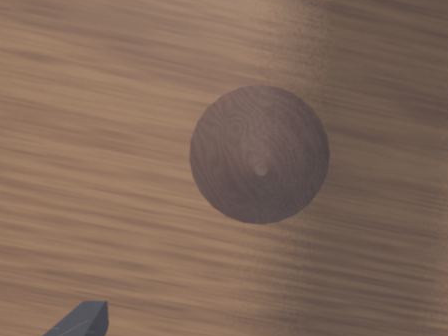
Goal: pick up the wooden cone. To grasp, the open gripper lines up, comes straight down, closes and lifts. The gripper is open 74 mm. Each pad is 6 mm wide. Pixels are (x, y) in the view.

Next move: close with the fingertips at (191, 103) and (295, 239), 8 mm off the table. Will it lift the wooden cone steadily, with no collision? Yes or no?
No
